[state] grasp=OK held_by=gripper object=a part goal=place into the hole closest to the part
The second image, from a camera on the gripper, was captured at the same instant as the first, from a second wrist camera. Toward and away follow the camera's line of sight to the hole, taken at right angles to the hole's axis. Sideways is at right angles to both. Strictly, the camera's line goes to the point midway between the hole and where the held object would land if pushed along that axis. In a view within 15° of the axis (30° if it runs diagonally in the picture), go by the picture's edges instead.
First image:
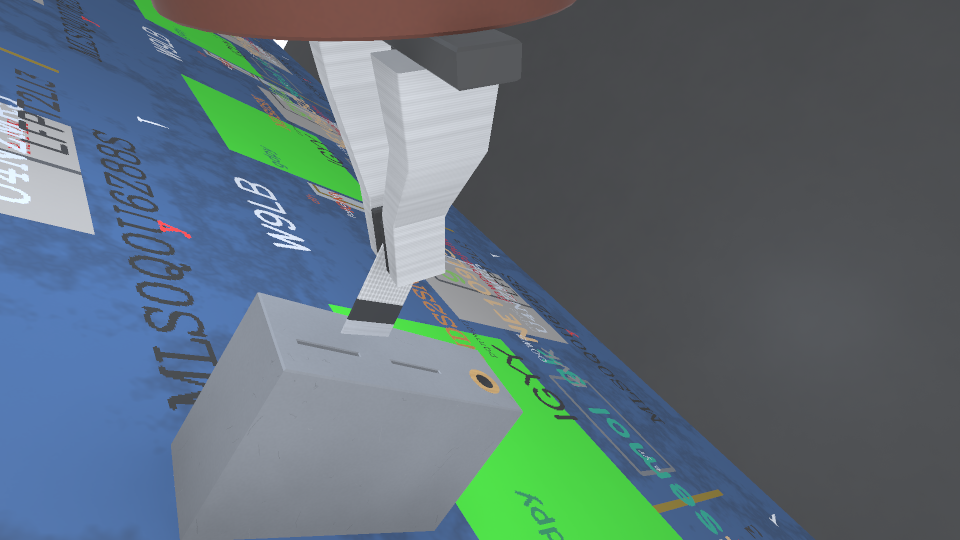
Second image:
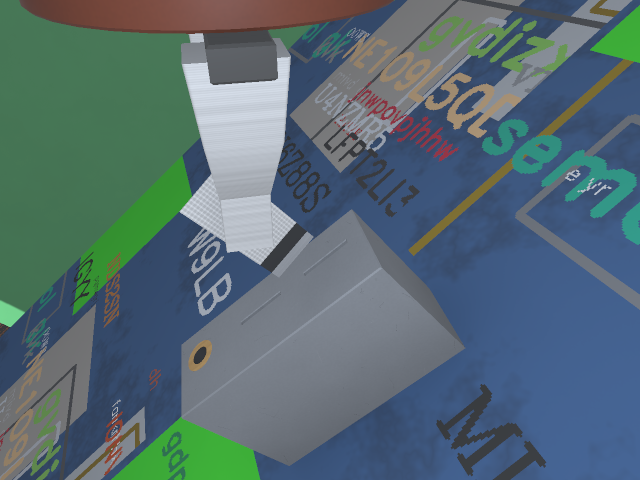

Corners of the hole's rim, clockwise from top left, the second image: (303, 272), (345, 239), (346, 242), (304, 275)
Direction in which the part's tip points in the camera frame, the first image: [-0.44, 0.89, 0.11]
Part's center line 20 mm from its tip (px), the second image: (258, 229)
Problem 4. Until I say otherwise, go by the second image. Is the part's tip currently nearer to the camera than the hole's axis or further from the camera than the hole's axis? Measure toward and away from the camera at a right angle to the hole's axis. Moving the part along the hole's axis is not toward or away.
Further
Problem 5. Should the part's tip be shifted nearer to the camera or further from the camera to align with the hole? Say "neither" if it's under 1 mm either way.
Nearer
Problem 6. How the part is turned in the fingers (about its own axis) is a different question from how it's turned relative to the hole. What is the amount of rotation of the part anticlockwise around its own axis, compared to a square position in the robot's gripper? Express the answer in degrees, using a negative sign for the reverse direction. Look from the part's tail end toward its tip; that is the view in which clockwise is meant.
17
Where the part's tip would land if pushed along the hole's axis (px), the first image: (352, 355)
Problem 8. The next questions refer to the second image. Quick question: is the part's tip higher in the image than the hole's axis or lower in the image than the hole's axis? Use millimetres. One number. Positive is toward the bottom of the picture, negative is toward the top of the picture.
6
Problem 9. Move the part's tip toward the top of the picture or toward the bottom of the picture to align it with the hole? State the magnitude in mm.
Up, 6 mm
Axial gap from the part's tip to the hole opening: 7 mm
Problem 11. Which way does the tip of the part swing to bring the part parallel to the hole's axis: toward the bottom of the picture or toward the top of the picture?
Down
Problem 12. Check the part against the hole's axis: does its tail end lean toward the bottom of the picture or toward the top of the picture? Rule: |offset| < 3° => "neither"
neither
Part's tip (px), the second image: (295, 256)
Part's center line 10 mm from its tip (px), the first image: (380, 302)
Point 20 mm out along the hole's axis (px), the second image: (286, 224)
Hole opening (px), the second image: (324, 257)
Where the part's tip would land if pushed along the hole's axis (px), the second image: (309, 267)
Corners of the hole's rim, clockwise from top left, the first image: (297, 339), (358, 352), (360, 356), (298, 343)
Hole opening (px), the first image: (329, 348)
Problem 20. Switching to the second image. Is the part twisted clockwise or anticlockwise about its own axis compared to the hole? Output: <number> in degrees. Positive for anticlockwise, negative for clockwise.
17
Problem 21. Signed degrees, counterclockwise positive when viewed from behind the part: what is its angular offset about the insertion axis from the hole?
+17
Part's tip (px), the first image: (365, 334)
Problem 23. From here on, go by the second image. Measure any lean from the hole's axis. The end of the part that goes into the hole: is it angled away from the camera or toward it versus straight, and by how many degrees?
Away from the camera, 10°
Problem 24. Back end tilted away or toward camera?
toward
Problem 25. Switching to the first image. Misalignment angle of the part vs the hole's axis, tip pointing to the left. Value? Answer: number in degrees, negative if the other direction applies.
-7
